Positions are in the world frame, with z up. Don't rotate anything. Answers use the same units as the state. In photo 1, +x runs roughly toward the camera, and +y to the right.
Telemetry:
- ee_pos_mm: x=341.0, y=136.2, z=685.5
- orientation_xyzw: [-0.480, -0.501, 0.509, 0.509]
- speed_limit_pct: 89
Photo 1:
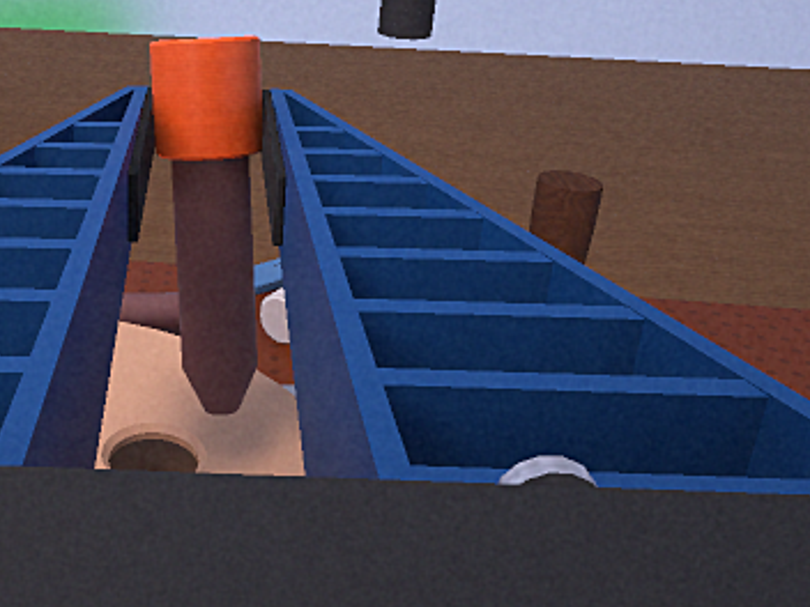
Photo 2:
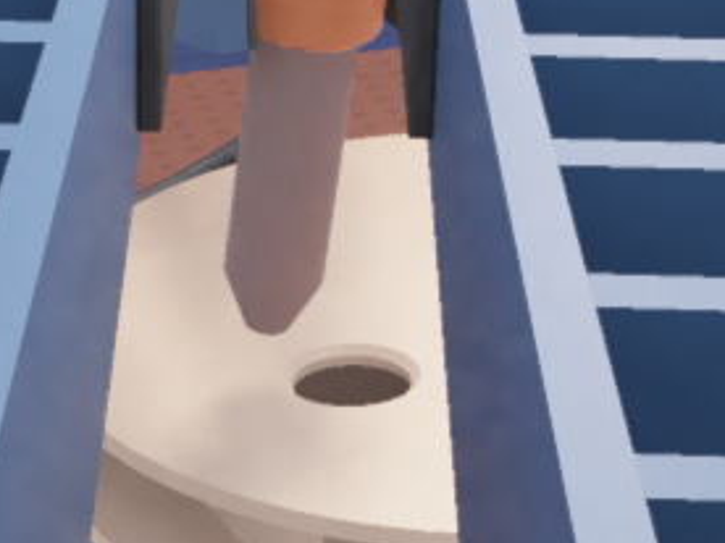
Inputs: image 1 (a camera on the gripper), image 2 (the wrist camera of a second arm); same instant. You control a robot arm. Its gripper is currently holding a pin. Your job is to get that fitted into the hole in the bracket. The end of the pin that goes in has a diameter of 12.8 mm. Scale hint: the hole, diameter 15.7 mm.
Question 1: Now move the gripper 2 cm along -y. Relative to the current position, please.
x=0.0, y=-20.0, z=0.0
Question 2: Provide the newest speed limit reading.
89%
